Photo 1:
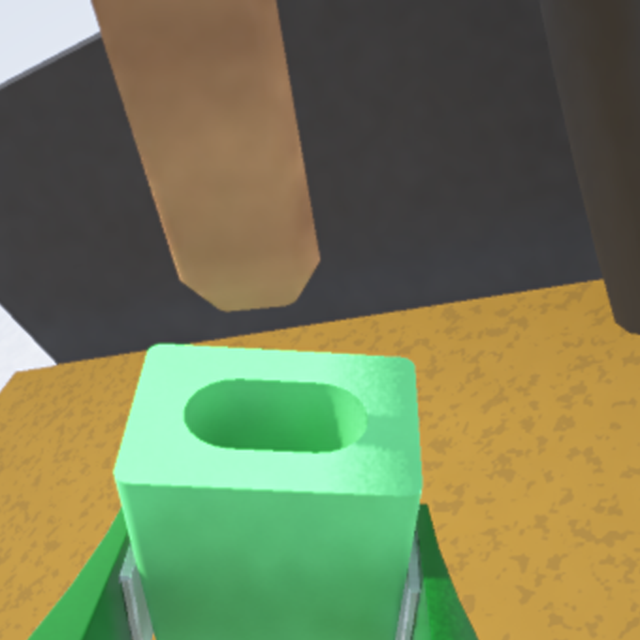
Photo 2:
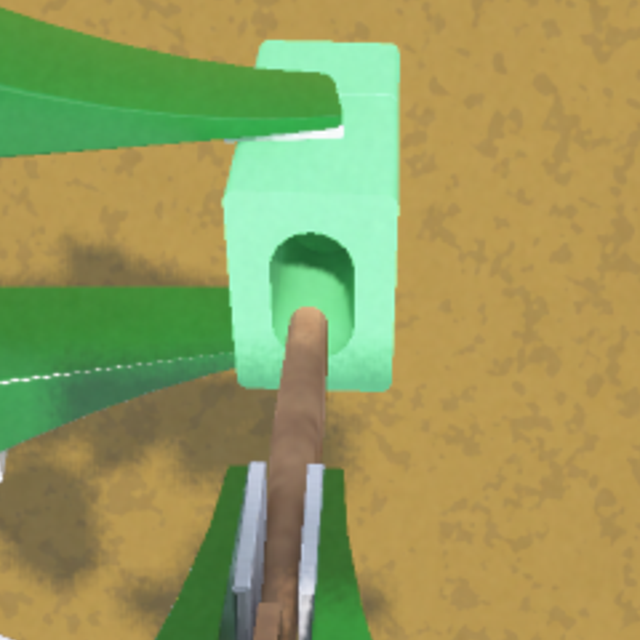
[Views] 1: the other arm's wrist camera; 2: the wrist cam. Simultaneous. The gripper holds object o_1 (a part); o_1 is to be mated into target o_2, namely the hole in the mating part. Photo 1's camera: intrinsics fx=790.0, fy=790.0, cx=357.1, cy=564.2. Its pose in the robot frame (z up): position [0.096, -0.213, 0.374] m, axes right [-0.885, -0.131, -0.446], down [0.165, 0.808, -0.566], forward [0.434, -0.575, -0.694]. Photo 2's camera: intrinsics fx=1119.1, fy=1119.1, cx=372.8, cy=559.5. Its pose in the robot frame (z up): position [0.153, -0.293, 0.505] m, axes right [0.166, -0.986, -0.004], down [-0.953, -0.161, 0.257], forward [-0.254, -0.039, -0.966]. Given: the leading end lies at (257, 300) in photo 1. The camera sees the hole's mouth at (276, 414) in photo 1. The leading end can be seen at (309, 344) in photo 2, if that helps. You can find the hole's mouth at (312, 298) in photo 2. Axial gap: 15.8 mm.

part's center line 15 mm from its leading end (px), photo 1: (223, 161)
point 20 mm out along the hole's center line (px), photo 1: (272, 269)
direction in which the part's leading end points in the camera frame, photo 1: [0.12, 0.64, 0.76]
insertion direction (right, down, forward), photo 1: [-0.06, 0.63, 0.78]
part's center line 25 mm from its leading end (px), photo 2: (300, 422)
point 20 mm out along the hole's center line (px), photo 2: (304, 371)
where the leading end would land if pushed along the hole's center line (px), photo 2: (315, 288)
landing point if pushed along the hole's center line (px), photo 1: (262, 411)

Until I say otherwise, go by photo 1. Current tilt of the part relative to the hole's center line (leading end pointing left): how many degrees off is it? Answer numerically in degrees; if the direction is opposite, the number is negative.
-10

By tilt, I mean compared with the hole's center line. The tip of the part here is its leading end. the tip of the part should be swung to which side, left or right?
left

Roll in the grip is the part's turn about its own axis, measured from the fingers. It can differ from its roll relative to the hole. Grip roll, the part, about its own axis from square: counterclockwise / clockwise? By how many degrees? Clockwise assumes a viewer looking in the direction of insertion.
0 degrees

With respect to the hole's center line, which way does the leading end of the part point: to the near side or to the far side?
near side

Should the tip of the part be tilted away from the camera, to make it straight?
Yes

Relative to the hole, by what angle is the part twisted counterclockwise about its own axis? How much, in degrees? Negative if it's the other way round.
-1

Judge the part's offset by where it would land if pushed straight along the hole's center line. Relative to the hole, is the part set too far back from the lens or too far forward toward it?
Too far back from the lens, 1 mm.

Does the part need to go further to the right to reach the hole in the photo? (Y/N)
Y

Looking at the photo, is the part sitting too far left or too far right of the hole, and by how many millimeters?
Too far left, 2 mm
